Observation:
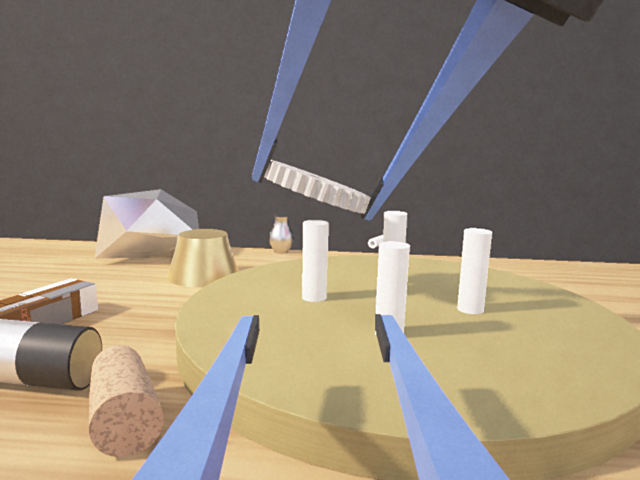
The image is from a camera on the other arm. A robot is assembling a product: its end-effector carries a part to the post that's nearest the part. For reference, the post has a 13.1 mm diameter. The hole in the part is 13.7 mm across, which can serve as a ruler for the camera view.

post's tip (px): [316, 222]
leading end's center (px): [314, 194]
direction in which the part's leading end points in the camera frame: [-0.34, 0.93, 0.16]
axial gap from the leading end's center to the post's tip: 14.6 mm
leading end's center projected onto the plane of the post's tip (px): [313, 221]

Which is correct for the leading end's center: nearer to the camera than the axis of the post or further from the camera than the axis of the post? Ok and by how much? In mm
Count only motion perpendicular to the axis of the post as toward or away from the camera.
Can't tell exactly from this view: somewhere between 7.0 mm nearer and 5.0 mm further. I'd look again from closer, or from another side.

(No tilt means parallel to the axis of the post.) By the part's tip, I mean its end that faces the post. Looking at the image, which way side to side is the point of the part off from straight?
Left

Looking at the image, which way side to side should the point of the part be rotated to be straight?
Right

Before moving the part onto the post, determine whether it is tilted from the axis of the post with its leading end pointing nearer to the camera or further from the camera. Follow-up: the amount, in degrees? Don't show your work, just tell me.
nearer, 4 degrees

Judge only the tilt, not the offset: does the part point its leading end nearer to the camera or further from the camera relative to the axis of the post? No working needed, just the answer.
nearer
